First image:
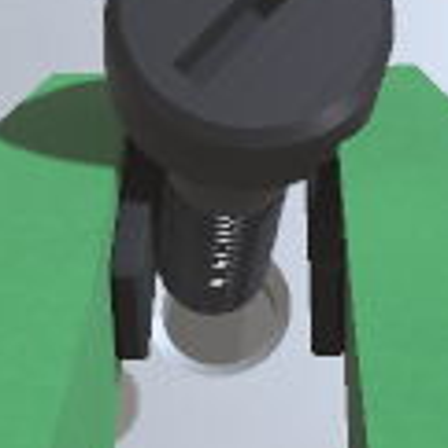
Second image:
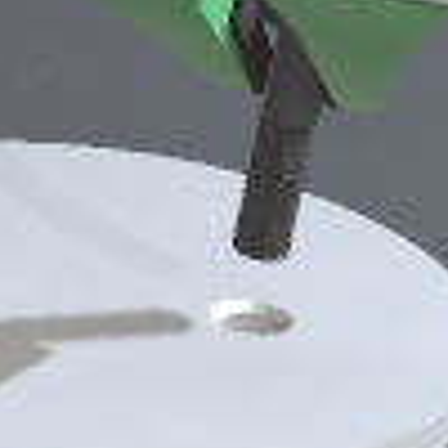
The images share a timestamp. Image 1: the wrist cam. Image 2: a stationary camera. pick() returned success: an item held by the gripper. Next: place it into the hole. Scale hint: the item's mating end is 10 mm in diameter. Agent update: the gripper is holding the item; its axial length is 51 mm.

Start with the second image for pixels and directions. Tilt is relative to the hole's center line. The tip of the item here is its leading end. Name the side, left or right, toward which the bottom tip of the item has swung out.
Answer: left

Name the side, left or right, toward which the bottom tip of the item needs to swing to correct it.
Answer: right
